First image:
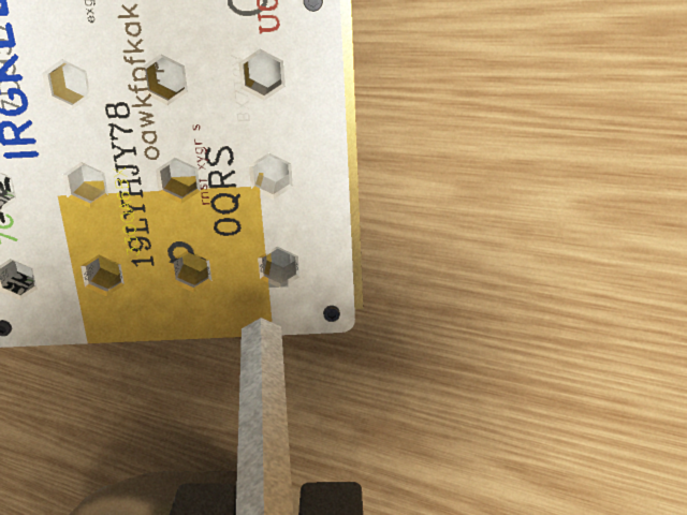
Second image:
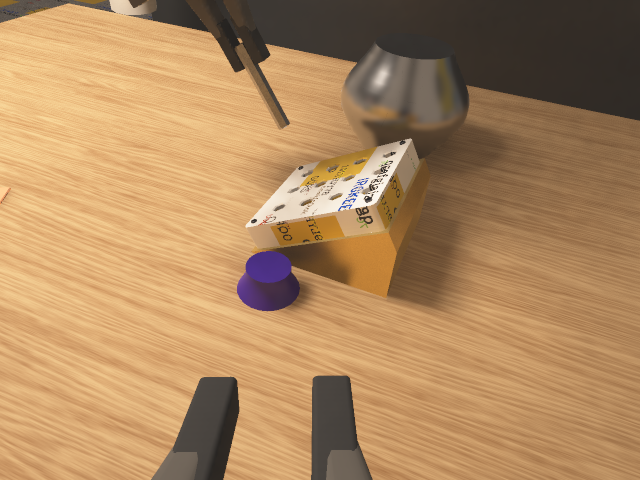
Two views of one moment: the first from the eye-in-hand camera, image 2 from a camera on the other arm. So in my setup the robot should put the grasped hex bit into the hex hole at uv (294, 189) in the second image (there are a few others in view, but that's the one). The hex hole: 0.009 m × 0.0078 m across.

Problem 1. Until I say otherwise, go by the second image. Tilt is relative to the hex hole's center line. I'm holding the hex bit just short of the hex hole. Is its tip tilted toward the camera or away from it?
Toward the camera.

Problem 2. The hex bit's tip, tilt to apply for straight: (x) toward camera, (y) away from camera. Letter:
y

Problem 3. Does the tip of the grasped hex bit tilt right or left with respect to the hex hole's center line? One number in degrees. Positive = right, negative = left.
+4

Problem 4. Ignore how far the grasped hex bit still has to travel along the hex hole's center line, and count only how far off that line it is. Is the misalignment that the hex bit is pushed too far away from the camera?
Yes

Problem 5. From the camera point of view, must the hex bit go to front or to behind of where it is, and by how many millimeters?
To front, 16.3 mm

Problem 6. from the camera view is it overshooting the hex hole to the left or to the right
to the right

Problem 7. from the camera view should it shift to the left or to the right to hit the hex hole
to the left

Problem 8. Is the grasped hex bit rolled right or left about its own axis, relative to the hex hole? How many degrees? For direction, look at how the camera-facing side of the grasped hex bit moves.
Left, 2 degrees
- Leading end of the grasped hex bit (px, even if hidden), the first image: (262, 336)
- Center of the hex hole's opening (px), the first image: (271, 176)
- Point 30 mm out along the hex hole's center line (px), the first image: (258, 223)
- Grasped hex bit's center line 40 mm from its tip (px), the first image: (264, 479)
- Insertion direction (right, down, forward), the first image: [0.00, -0.40, 0.92]
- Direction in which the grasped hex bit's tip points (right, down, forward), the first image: [-0.10, -0.42, 0.90]
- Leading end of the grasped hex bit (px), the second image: (284, 126)
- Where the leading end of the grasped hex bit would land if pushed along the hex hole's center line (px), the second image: (307, 174)
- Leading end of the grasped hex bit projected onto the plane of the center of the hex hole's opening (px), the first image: (276, 260)
